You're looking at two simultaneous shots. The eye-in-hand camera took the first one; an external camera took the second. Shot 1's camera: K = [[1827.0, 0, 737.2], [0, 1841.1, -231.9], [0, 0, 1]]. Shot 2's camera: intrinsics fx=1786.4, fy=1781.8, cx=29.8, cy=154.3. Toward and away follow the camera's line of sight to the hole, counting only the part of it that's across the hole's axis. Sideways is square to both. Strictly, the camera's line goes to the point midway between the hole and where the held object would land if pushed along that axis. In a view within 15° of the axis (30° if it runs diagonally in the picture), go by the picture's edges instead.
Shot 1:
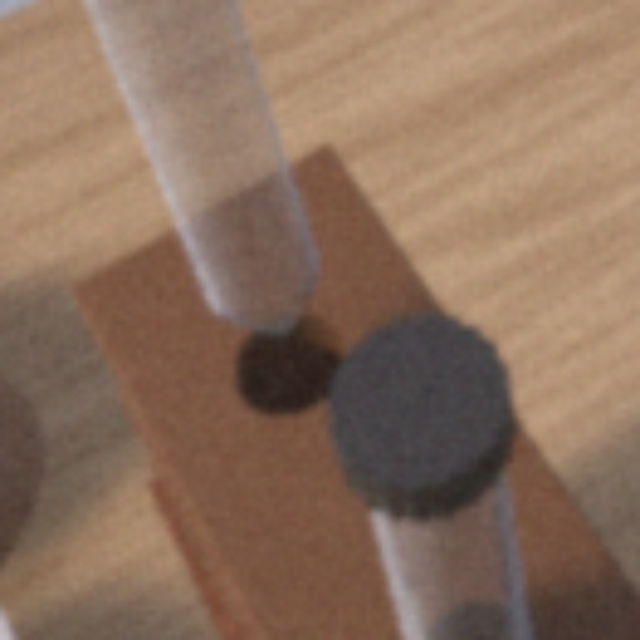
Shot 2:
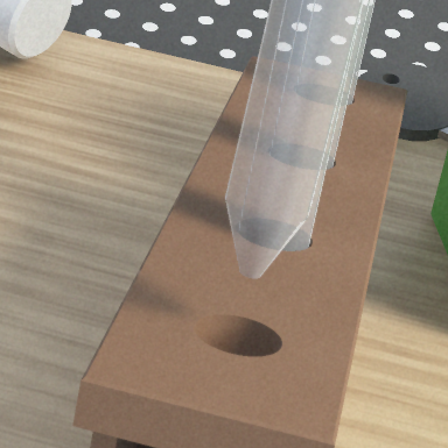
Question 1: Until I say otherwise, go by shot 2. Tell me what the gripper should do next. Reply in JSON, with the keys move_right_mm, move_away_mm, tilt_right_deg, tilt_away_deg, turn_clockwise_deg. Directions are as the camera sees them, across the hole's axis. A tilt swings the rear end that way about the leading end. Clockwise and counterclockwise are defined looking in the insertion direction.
{"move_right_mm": 0.1, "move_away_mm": -0.3, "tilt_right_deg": -2, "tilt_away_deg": 0, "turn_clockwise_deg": 0}
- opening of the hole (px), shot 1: [290, 363]
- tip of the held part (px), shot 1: [280, 323]
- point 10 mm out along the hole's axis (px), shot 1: [274, 312]
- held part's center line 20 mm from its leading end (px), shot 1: [240, 213]
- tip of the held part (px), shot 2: [250, 273]
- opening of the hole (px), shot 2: [238, 335]
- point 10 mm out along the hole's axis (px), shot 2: [253, 263]
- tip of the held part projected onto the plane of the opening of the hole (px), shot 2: [237, 333]
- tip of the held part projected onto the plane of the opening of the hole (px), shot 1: [293, 365]
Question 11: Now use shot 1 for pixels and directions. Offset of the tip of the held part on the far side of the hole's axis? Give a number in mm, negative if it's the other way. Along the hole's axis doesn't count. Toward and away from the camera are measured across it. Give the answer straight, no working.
0
